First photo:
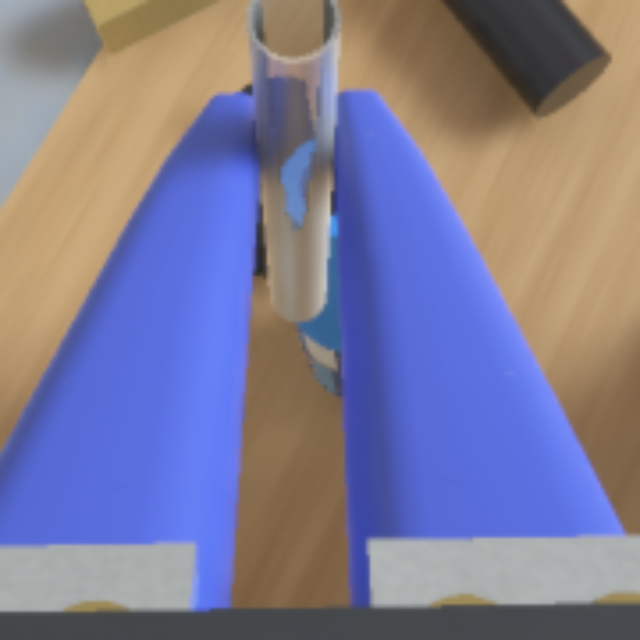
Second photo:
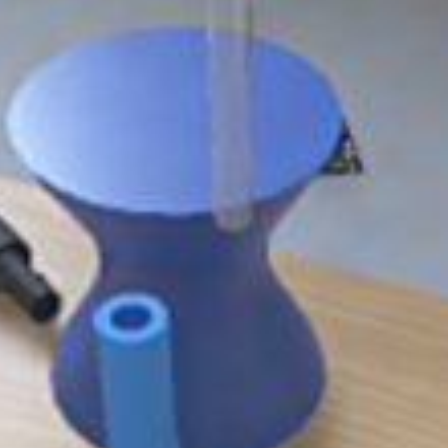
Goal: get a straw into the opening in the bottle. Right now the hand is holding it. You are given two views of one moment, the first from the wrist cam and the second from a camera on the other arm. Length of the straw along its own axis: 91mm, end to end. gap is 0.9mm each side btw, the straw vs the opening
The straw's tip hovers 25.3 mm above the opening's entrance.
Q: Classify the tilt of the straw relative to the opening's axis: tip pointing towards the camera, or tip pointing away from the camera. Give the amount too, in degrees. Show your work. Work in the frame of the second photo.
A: If it were straight, the straw would be seen about 53° from end-on
It's seen about 56° from end-on
Its tail end leans 56 - 53 = 3° away from the camera, so its tip points towards the camera
So: Towards, 3°
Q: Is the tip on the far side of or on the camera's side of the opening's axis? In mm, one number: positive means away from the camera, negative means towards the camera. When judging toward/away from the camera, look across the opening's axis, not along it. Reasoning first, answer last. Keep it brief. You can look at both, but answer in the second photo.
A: The second photo: tip at [233, 219], opening at [131, 317]
The first photo: tip at [298, 293], opening at [329, 185]
Let g be the gap along the axis, d the offset away from the second photo's camera, and s the offset to the right in the second photo
s ≈ 21.0 mm
In the second photo it looks 16.8 mm out along the axis: 0.75 g + 0.66 d - 0.04 s = 16.8
In the first photo it looks -6.1 mm across the axis (right is positive): 0.98 d - 0.19 s = -6.1
Solving: g = 25.4 mm, d = -2.2 mm
So: -2.2
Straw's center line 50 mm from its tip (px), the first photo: [296, 178]
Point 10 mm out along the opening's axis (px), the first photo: [325, 165]
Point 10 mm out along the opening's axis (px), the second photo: [127, 279]
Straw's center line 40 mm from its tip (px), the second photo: [228, 16]
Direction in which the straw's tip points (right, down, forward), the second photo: [-0.01, 0.71, 0.70]
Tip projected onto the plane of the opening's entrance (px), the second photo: [234, 319]
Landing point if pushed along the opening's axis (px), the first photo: [309, 333]
